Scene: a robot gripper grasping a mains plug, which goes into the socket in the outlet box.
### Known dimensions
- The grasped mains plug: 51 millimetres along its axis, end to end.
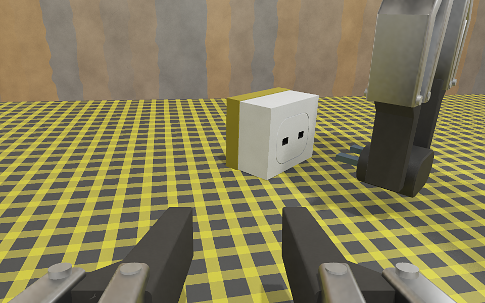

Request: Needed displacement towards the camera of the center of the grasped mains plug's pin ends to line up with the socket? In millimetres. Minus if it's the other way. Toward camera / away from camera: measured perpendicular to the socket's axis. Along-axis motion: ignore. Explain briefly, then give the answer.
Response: Leading end at [344, 151], socket at [293, 138]
Gap along the axis ≈ 41.7 mm
Pushed straight in, it lands at [293, 137]
Its miss has a component of 0.0 px further from the camera
Scale that way ≈ 0.64 px/mm
Offset = 0.0 / 0.64 = 0.0 mm
So: 0.0

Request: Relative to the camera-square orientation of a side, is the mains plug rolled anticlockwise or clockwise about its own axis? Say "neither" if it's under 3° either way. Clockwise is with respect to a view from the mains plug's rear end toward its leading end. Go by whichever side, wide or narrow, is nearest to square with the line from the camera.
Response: anticlockwise

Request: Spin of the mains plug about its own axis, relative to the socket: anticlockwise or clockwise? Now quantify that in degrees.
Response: 0°

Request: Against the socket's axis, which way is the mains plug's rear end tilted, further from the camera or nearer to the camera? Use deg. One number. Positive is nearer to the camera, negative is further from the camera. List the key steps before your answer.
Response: If it were straight, the mains plug would be seen about 69° from end-on
It's seen about 69° from end-on
Its rear end leans 69 - 69 = 0°
So: 0
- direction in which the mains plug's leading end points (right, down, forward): [-0.76, -0.26, 0.60]
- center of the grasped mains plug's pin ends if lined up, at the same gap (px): [344, 151]
